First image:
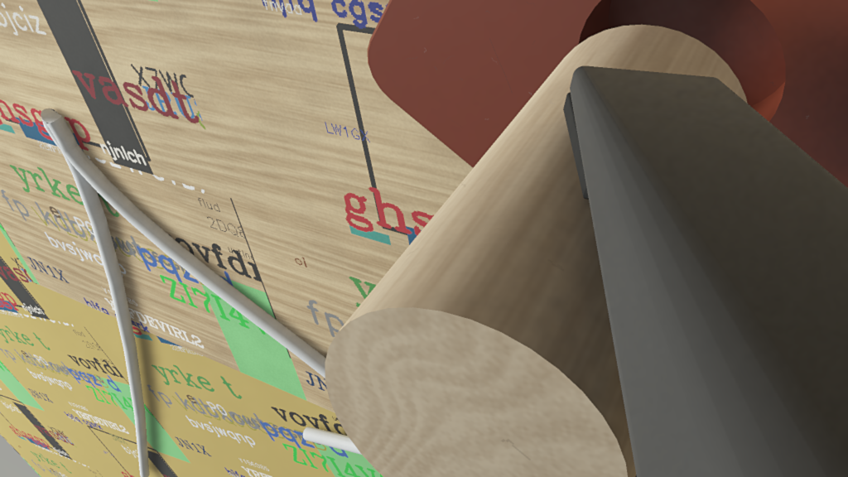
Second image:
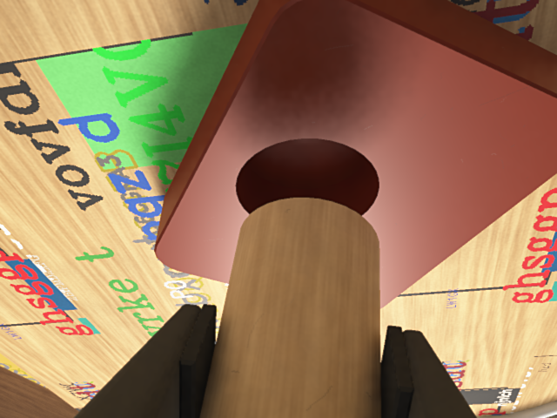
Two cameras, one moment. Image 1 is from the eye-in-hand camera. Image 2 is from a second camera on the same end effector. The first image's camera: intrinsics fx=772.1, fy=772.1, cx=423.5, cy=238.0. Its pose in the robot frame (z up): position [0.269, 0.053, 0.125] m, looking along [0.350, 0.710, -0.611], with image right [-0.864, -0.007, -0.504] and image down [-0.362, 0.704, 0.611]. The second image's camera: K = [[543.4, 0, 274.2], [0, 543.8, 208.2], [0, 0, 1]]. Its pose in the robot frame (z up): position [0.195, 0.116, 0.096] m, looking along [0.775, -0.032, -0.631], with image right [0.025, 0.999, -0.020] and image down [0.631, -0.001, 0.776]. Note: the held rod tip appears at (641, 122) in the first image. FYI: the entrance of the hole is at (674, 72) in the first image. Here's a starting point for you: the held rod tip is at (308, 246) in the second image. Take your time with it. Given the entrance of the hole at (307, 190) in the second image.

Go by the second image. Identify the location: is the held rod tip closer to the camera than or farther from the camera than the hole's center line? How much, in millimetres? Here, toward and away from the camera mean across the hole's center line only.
farther, 0.1 mm
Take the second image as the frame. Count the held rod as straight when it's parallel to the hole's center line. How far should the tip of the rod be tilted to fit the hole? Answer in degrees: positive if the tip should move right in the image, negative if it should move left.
-5.6°
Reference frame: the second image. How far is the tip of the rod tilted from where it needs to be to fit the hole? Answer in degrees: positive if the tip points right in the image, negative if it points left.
+5.6°
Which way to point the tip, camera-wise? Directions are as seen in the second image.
Toward the camera.
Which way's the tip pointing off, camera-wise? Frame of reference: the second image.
Away from the camera.
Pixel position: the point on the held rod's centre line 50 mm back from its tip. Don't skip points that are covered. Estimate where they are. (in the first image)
(511, 353)
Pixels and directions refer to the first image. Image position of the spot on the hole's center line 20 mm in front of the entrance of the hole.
(630, 141)
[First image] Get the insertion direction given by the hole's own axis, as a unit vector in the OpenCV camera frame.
[0.50, -0.61, 0.61]
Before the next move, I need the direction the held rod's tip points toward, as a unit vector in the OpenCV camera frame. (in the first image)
[0.45, -0.56, 0.70]
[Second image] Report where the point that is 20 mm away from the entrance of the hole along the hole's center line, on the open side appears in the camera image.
(308, 266)
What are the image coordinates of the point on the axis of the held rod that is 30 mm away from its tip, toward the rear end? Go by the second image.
(294, 385)
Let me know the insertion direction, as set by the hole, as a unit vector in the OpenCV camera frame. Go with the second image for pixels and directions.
[0.02, -0.78, 0.63]
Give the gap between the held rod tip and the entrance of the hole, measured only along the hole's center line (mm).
15.1 mm
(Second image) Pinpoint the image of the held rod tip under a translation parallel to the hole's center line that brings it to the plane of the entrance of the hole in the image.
(307, 190)
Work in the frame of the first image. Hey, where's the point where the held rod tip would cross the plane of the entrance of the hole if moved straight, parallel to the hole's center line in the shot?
(673, 72)
